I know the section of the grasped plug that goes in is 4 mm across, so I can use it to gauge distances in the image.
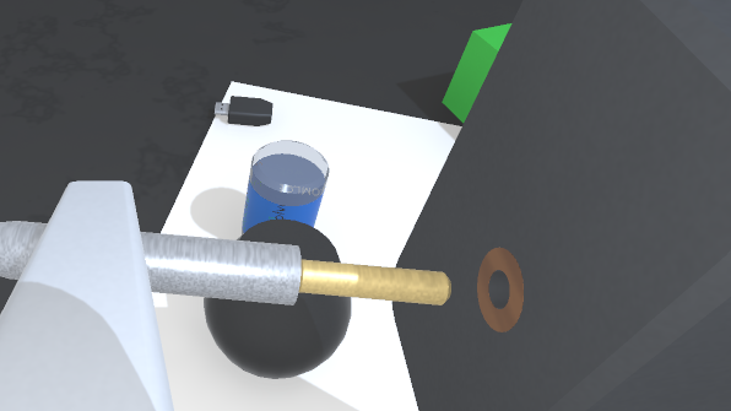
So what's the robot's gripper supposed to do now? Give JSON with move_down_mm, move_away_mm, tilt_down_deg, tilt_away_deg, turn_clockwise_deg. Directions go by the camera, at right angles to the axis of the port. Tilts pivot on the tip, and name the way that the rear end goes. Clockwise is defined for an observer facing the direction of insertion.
{"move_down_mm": -0.1, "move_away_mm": -0.1, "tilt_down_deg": 4, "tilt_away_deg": 0, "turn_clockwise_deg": 0}

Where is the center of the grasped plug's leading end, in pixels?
(446, 289)

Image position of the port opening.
(499, 289)

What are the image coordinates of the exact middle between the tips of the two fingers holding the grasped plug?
(107, 233)

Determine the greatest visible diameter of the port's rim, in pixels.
40 px

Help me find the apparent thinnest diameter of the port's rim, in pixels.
21 px

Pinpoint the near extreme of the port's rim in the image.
(510, 289)

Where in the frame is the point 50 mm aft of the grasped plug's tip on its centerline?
(34, 251)

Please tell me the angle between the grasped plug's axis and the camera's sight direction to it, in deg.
66°

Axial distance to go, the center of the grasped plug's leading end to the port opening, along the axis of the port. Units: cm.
0.62 cm

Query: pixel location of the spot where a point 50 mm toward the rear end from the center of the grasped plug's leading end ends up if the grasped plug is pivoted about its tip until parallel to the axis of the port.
(31, 279)

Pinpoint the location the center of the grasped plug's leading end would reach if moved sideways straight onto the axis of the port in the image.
(446, 288)

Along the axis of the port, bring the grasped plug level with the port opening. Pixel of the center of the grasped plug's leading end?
(498, 290)
